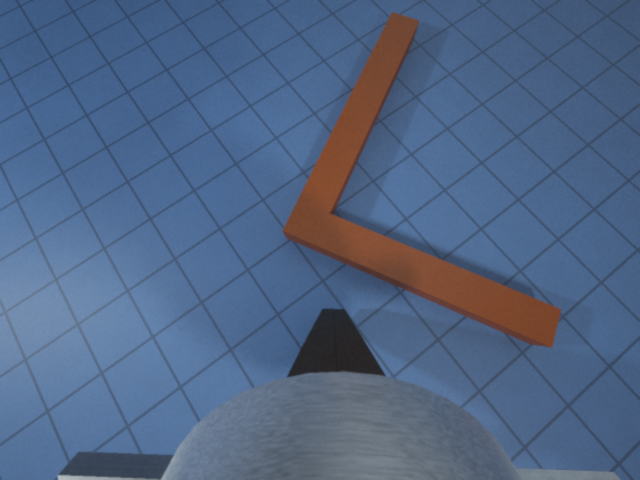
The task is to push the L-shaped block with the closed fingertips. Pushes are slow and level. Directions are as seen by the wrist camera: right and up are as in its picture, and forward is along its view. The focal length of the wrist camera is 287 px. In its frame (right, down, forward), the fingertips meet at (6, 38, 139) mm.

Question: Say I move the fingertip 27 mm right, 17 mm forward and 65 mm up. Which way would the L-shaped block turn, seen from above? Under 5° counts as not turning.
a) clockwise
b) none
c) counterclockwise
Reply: b
